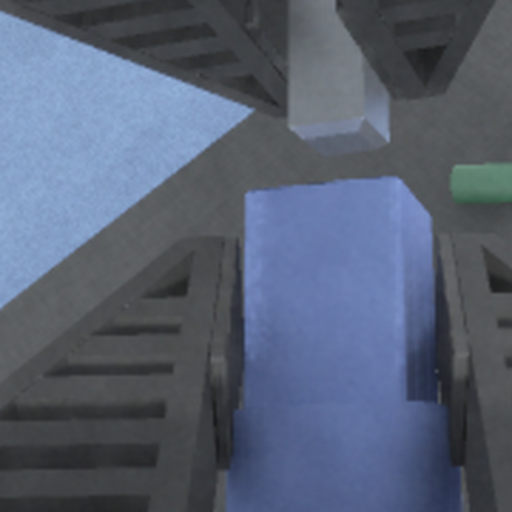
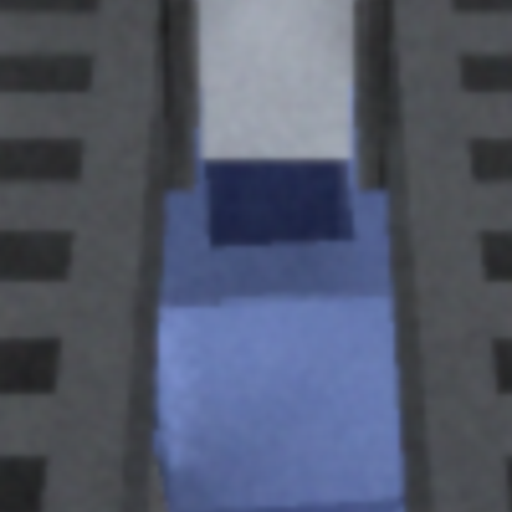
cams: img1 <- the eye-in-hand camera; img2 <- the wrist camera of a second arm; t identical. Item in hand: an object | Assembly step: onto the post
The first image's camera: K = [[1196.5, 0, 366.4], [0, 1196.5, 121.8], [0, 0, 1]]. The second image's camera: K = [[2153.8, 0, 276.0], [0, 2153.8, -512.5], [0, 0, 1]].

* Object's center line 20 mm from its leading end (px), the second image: (277, 374)
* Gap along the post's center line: 7 mm
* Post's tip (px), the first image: (340, 144)
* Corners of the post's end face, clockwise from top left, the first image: (302, 138), (358, 131), (376, 149), (323, 156)
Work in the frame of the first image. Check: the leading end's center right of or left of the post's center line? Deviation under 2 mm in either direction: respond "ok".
ok
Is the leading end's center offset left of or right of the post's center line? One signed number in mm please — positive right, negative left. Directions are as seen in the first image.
0
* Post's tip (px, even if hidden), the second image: (276, 112)
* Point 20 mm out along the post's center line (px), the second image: (276, 315)
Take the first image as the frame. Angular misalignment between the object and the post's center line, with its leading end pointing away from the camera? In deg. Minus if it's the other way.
0
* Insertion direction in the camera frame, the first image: [-0.02, -0.94, 0.35]
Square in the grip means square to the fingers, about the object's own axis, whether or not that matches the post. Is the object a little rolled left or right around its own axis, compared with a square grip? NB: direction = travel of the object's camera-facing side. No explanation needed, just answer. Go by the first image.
Left
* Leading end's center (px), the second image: (277, 182)
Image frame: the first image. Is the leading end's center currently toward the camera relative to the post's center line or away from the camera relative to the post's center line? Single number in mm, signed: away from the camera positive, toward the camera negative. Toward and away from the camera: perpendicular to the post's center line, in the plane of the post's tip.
0
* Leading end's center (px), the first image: (341, 203)
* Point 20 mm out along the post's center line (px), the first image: (342, 329)
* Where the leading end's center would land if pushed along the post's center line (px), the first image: (341, 144)
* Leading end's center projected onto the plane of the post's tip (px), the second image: (277, 111)
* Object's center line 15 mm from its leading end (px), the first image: (343, 346)
